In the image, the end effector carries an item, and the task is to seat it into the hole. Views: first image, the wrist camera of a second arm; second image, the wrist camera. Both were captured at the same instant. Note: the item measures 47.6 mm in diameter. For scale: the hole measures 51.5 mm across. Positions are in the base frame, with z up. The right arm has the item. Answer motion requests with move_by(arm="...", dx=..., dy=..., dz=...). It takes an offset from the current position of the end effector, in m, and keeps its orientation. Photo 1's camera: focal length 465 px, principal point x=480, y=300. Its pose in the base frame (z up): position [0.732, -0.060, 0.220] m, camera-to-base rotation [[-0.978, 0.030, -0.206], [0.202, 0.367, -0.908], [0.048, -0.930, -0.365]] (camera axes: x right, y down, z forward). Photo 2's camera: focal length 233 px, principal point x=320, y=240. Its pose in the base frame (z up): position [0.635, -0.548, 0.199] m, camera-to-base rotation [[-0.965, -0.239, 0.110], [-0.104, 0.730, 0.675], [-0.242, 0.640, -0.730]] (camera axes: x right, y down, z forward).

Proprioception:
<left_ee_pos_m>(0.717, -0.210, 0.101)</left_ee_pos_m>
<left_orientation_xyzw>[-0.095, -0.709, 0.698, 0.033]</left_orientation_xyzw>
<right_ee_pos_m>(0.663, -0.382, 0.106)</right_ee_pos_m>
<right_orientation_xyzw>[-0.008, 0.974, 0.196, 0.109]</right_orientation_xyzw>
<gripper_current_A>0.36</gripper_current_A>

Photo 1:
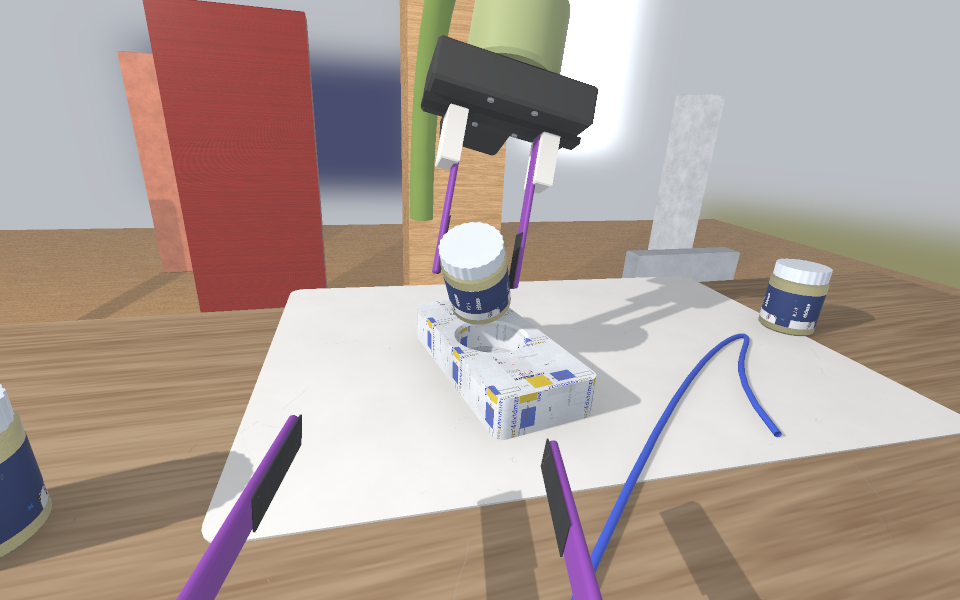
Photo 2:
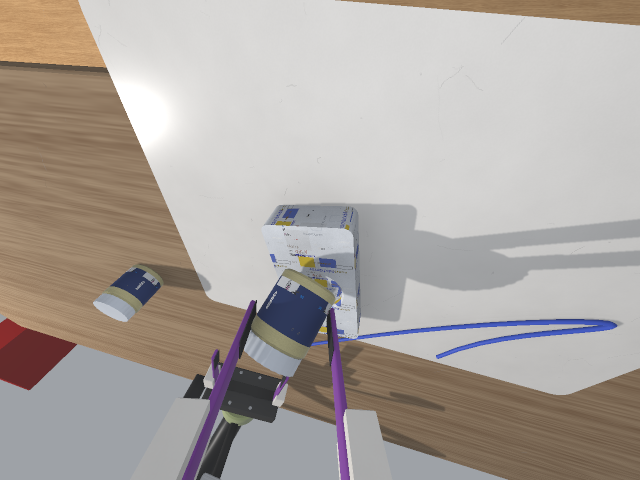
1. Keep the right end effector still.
move_by(arm="right", dx=0.000, dy=0.000, dz=0.000)
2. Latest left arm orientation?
[-0.095, -0.709, 0.698, 0.033]
